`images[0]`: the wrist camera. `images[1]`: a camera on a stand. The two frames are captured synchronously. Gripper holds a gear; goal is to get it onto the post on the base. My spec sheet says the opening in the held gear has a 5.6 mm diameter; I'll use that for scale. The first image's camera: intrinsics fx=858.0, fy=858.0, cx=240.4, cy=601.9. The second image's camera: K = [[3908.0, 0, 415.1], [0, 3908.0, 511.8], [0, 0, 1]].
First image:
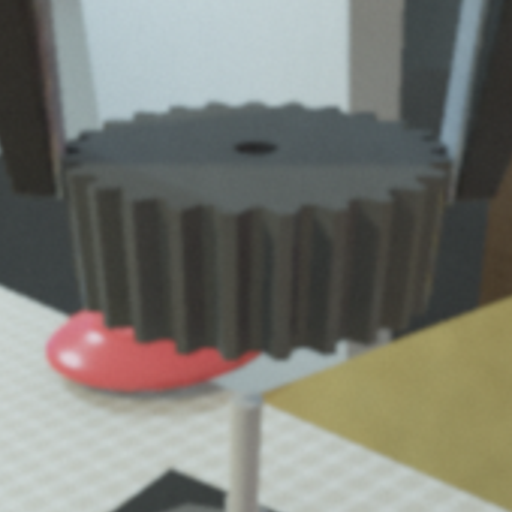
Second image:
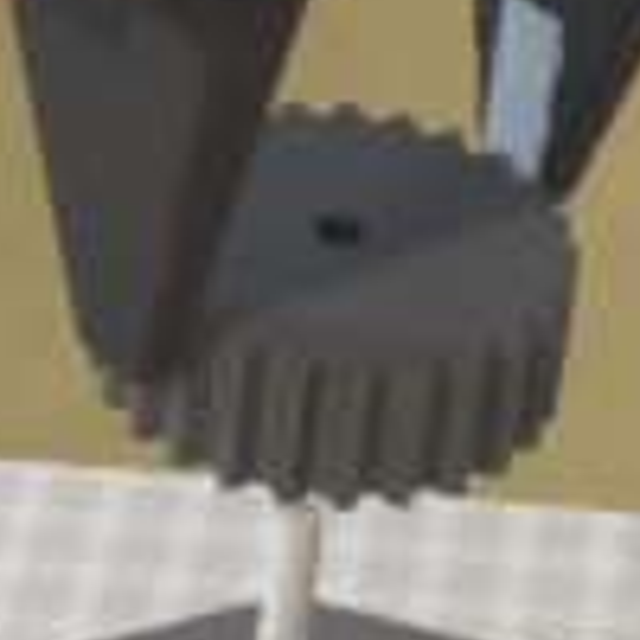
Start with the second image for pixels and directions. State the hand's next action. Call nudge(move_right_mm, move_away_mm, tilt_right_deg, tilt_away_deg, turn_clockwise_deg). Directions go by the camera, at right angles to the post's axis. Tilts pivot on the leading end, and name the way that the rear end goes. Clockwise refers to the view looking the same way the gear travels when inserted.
nudge(-0.5, -0.5, 1, 1, 0)
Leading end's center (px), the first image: (254, 279)
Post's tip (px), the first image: (246, 399)
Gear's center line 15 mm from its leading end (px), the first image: (255, 158)
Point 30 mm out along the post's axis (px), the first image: (251, 184)
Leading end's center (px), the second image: (324, 366)
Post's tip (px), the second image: (299, 511)
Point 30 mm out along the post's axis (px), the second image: (332, 267)
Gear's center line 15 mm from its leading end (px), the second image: (339, 241)
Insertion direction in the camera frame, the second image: [-0.12, 0.79, 0.59]
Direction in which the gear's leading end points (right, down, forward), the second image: [-0.11, 0.79, 0.61]
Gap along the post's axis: 18 mm
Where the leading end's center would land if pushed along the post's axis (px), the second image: (304, 509)
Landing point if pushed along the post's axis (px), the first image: (250, 399)
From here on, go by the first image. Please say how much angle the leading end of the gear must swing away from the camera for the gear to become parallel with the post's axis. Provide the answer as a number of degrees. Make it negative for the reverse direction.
0
